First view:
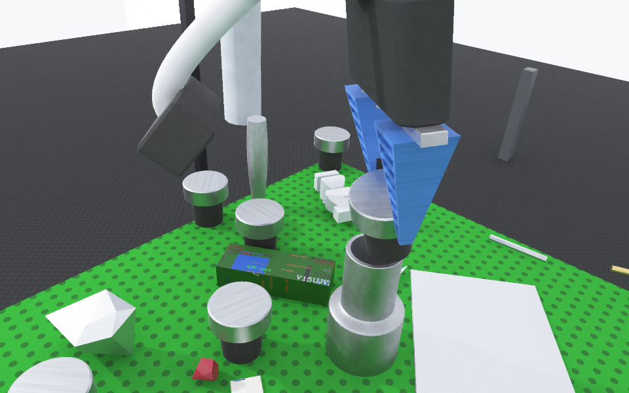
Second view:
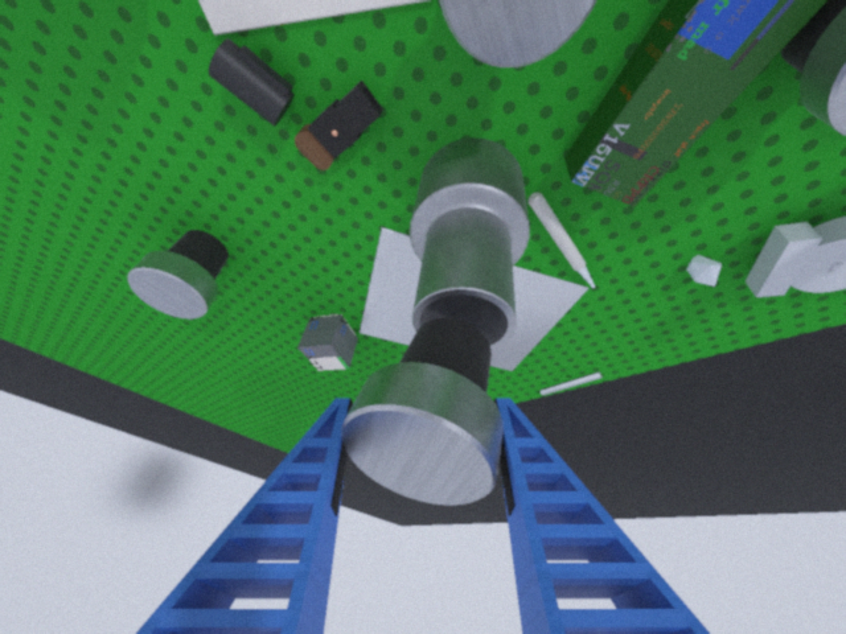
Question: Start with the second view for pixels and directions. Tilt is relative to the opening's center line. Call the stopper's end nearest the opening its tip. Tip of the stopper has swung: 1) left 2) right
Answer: 2

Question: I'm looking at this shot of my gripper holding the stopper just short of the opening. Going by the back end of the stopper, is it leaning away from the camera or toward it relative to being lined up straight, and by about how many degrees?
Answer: Toward the camera, 12°

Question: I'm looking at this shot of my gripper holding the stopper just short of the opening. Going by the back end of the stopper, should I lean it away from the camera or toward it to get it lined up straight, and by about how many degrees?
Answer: Away from the camera, 12°

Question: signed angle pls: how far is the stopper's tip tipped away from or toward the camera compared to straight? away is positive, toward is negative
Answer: +12°

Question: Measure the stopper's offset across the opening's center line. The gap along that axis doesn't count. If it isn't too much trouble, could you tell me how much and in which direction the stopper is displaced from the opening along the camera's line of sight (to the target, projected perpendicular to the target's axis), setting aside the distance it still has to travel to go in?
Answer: 7.5 mm away from the camera

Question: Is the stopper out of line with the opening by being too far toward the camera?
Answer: No

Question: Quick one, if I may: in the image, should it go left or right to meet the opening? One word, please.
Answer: right

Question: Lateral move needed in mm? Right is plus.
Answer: 3.5 mm

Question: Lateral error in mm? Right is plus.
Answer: -3.5 mm
